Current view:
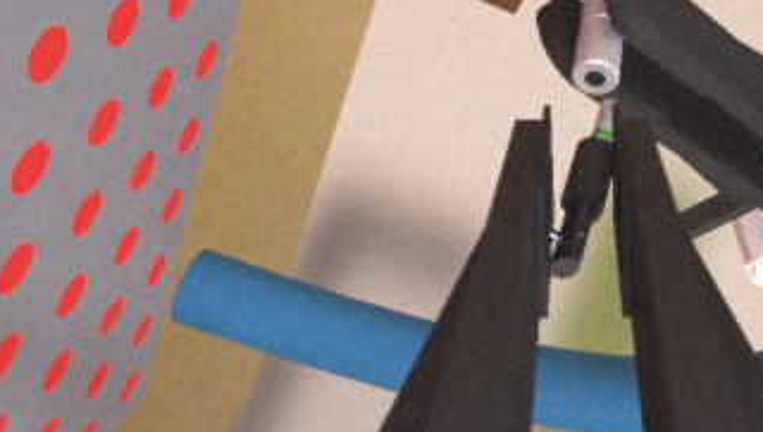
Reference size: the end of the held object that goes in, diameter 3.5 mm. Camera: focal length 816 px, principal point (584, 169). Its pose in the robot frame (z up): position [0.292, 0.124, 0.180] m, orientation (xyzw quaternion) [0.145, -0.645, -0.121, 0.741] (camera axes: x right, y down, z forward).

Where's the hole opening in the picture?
(595, 79)
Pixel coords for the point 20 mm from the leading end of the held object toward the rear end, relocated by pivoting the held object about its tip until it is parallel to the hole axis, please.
(600, 187)
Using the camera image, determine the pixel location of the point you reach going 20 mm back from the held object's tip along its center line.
(587, 185)
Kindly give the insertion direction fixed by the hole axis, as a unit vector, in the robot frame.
[-0.62, -0.77, -0.11]
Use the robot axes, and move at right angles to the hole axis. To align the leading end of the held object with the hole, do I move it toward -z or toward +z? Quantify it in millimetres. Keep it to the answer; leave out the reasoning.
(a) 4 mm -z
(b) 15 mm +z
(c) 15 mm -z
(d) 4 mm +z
a
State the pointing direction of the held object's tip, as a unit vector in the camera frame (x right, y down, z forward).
[0.21, -0.74, 0.64]
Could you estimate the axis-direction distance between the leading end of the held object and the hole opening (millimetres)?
2
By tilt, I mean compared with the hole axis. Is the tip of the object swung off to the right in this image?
Yes.
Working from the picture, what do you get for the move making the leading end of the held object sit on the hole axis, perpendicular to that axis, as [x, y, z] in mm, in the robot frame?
[3.0, -1.8, -4.4]
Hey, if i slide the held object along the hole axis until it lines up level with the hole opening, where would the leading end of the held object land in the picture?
(610, 98)
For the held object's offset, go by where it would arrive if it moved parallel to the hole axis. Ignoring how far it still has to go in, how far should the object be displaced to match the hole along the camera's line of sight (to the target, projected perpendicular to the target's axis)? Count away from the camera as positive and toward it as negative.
-5 mm
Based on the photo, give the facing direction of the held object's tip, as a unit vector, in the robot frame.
[-0.60, -0.80, 0.00]
